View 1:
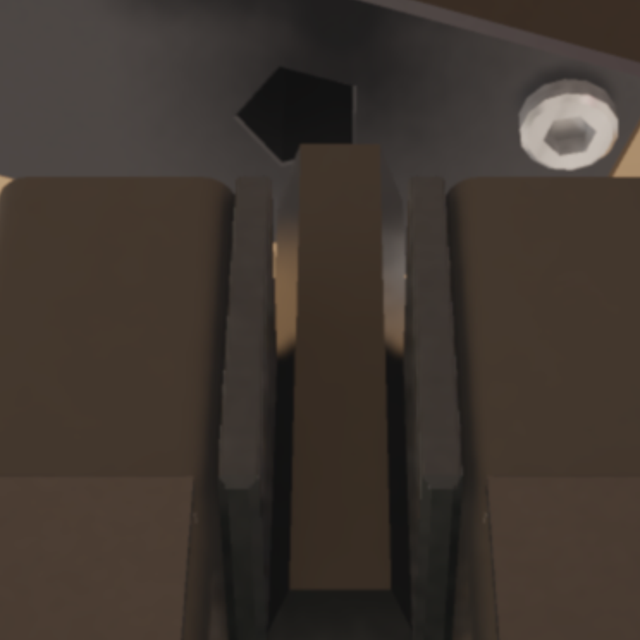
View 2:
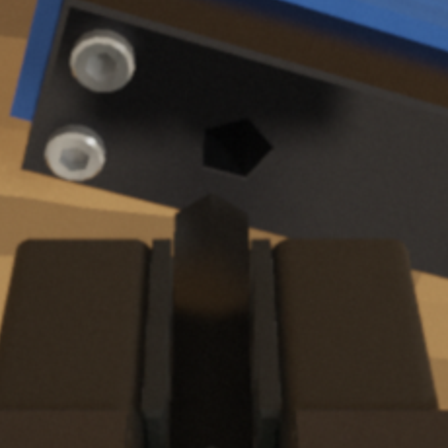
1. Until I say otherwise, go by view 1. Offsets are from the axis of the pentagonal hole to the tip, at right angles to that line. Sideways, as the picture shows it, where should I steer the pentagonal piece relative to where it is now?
Further left

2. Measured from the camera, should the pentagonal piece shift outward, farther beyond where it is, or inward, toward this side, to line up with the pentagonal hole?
Outward

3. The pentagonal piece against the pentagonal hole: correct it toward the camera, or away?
away

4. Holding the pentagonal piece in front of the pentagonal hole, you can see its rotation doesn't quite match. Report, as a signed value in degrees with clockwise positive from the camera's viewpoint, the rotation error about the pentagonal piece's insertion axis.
-18 degrees

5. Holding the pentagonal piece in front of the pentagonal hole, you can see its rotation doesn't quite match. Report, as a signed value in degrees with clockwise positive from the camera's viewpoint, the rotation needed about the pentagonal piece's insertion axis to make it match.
+18 degrees

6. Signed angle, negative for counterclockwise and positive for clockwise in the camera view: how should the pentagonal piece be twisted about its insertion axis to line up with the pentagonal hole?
18°
